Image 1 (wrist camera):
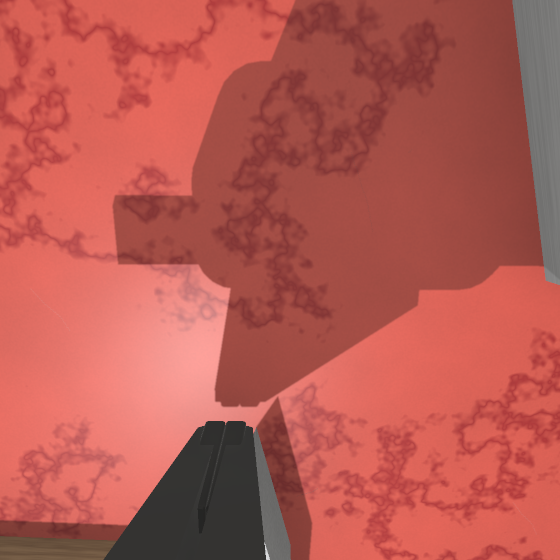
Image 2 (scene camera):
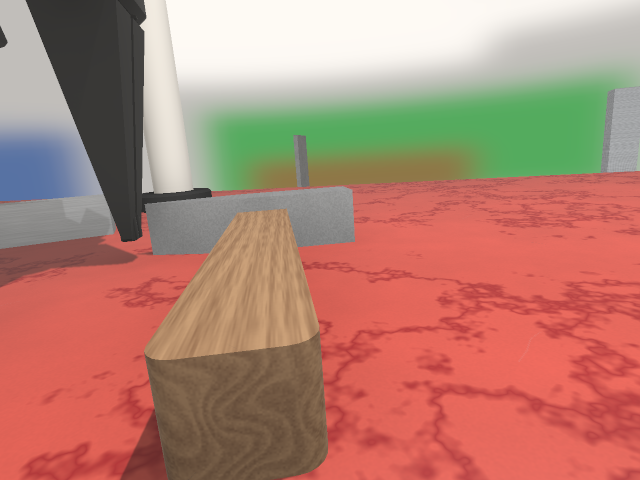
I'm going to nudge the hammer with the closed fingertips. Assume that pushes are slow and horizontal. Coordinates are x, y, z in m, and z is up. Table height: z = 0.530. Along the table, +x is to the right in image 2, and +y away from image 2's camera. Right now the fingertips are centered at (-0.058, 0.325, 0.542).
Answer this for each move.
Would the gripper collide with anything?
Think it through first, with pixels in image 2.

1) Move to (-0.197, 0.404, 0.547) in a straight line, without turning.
Path of the gripper's tip: (132, 239) to (1, 222)
Height above the table: 0.012 m to 0.017 m
After 0.124 m, a finger hits the steel bar at (21, 203).
Answer: Yes
